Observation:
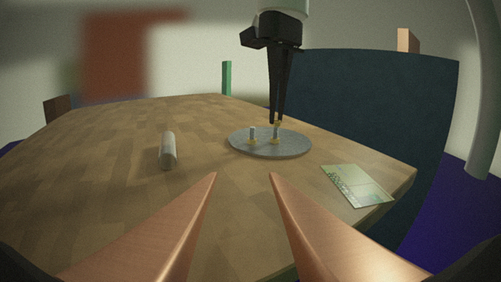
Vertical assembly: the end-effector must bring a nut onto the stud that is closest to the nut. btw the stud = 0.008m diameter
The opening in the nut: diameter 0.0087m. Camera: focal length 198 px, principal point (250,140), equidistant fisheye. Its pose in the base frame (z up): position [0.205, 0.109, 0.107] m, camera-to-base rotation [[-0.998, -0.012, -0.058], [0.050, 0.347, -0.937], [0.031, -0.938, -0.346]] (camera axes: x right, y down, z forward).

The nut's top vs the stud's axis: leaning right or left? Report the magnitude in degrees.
1° left
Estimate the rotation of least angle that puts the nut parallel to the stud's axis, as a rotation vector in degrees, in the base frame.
[1, -1, 0]
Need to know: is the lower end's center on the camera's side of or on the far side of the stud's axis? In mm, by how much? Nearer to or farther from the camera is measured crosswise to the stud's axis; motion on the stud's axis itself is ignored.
Hard to tell from this view: somewhere between 17 mm to the camera's side and 5 mm to the far side. A closer look or another angle would help.
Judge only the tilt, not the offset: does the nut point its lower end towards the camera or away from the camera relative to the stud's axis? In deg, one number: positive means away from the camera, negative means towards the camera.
1
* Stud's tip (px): (276,126)
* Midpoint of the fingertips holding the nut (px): (275,123)
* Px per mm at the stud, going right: 0.7
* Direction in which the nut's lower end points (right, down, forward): [-0.01, 0.93, 0.36]
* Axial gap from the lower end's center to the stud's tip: 2 mm
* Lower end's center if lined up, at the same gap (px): (276,125)
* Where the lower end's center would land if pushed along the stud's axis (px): (275,126)
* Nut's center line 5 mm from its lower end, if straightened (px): (276,122)
